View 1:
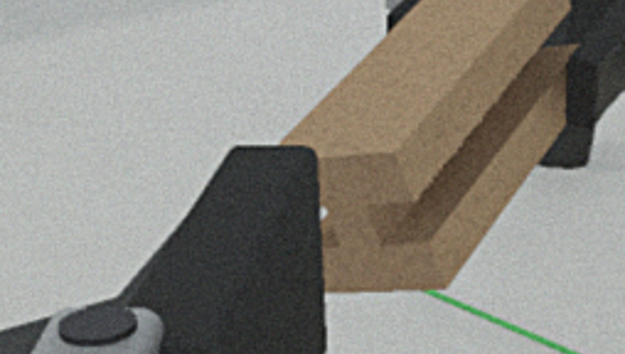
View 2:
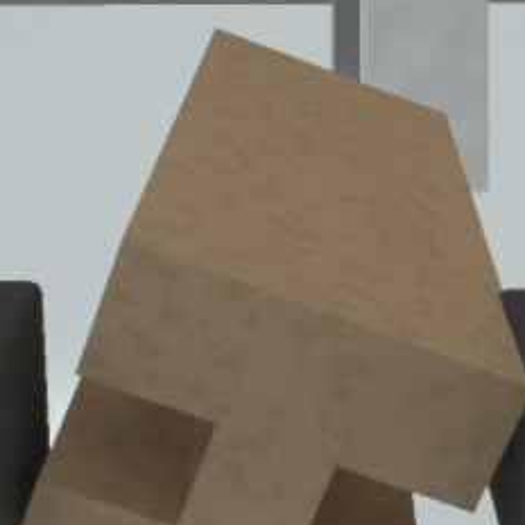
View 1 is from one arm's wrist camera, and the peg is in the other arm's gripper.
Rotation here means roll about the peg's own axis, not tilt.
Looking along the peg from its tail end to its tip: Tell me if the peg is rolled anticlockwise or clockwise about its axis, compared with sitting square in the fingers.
clockwise
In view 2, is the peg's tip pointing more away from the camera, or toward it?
away
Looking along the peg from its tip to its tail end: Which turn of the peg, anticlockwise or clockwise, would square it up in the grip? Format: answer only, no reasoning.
clockwise
